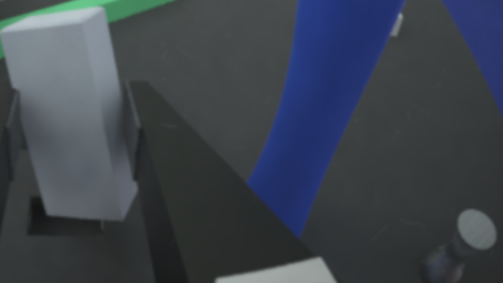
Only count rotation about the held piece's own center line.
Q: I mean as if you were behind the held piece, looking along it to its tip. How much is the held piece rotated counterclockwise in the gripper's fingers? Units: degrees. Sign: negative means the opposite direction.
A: -23

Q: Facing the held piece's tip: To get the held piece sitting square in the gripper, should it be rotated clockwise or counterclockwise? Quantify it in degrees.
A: clockwise, 23°

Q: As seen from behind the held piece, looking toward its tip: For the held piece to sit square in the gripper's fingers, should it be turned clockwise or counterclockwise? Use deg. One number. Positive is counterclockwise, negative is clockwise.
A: 23
